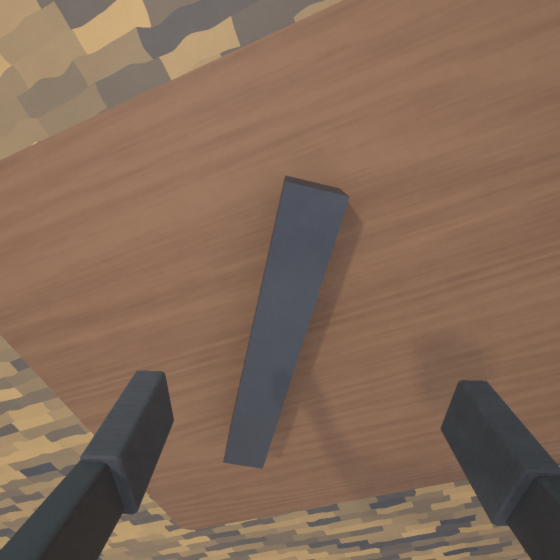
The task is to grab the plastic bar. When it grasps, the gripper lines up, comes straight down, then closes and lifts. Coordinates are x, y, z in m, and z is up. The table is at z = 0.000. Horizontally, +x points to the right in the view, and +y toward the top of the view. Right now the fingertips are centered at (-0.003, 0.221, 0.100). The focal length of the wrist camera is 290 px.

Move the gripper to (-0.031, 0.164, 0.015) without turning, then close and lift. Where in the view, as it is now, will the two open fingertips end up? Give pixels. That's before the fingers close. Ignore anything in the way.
(187, 357) and (319, 361)

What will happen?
It's held firmly, and lifts cleanly.
